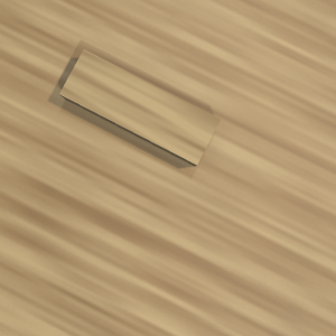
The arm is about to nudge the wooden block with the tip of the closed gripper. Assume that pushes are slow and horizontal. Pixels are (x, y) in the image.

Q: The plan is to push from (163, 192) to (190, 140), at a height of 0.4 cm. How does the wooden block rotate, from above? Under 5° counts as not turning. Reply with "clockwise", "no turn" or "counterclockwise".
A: counterclockwise
